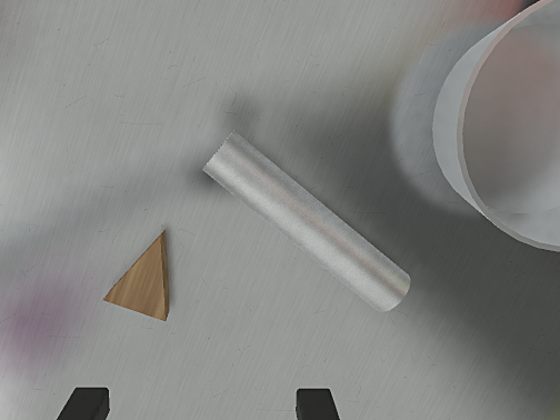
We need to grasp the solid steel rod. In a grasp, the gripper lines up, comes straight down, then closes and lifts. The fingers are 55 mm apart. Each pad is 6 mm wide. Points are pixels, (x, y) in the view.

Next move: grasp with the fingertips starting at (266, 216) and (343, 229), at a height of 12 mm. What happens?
A finger hits the solid steel rod on the way in.
